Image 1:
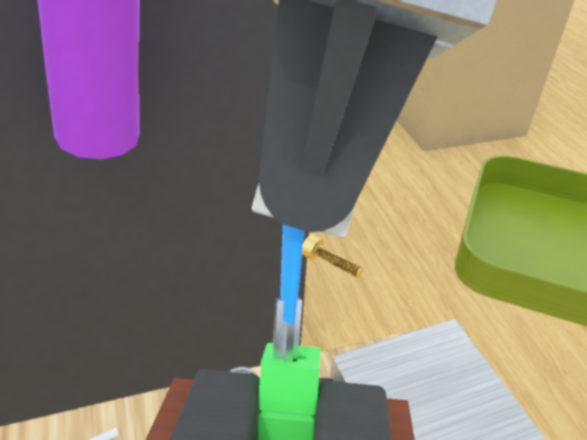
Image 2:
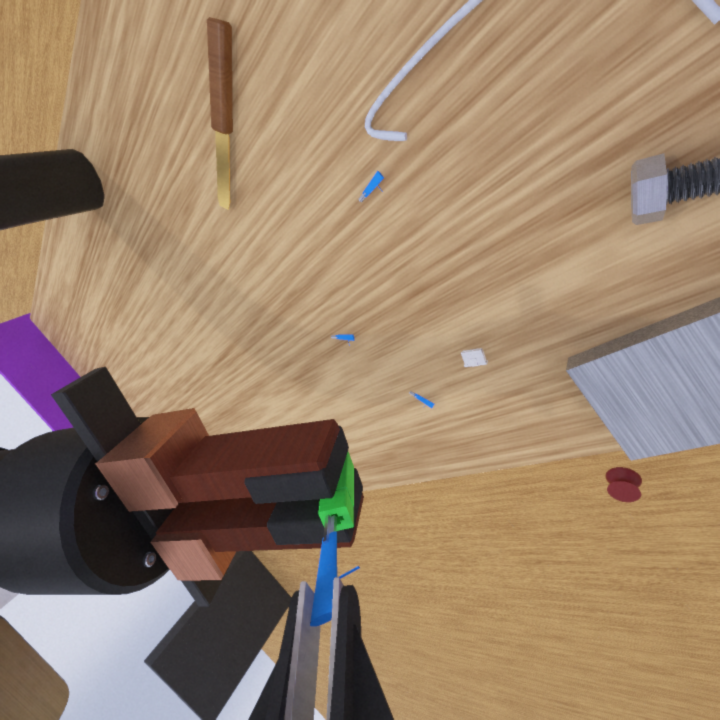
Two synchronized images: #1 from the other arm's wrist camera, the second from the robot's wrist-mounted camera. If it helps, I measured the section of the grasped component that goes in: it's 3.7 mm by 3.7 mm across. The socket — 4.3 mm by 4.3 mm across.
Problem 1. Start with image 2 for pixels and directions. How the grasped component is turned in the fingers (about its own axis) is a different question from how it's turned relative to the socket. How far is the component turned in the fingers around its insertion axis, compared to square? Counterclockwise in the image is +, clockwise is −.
25.1°
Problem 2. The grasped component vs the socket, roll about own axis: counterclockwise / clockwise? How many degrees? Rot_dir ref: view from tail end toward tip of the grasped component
Counterclockwise, 22.1 degrees
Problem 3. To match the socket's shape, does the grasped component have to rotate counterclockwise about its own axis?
No
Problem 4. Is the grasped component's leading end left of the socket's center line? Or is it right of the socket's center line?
Left
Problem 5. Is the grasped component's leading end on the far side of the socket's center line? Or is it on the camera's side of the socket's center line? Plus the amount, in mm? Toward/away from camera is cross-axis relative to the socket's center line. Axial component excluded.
0 mm
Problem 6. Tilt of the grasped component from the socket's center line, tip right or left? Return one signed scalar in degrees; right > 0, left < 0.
0.0
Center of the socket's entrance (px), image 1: (292, 355)
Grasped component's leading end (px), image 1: (284, 357)
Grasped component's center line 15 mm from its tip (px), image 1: (291, 260)
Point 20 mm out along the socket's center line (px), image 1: (300, 226)
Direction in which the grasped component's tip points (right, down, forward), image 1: [-0.06, 0.99, 0.15]
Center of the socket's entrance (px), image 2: (336, 519)
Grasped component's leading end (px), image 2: (331, 518)
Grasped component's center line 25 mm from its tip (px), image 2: (324, 603)
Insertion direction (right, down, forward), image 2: [-0.01, -0.40, 0.92]
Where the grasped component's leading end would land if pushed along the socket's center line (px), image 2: (331, 518)
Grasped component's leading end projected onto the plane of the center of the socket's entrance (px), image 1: (284, 358)
